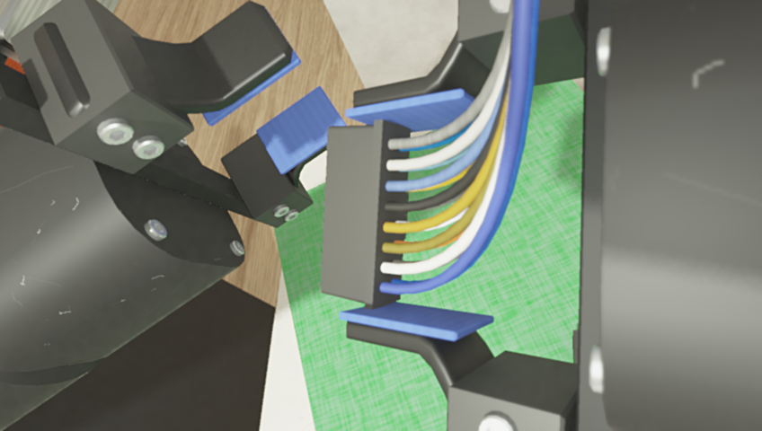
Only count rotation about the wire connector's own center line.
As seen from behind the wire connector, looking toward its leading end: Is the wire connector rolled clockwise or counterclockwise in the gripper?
counterclockwise

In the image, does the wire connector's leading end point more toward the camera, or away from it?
away

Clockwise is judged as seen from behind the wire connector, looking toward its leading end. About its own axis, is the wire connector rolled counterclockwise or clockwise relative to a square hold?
counterclockwise
